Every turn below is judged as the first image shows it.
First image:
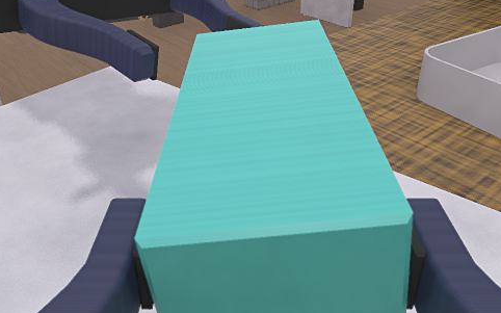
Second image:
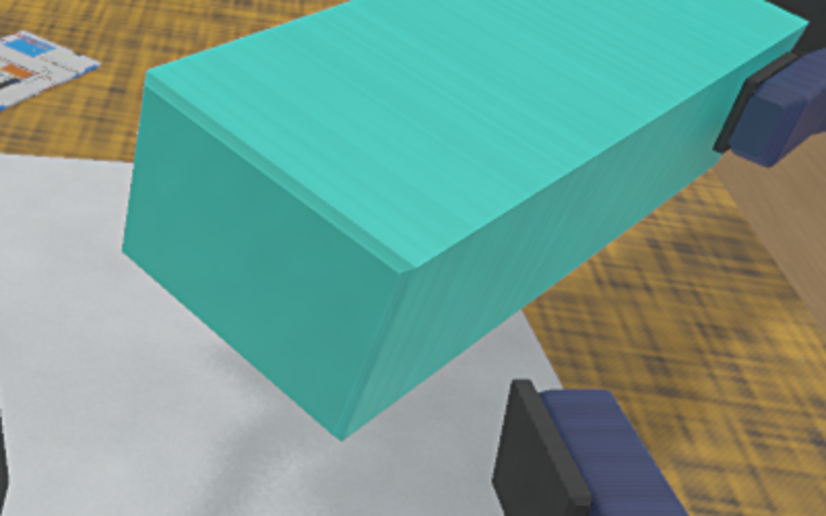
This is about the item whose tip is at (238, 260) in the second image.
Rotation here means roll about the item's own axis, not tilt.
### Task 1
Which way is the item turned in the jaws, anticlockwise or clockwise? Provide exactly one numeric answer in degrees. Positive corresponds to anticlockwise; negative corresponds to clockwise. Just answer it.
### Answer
7
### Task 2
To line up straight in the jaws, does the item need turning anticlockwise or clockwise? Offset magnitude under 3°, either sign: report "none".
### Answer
Clockwise
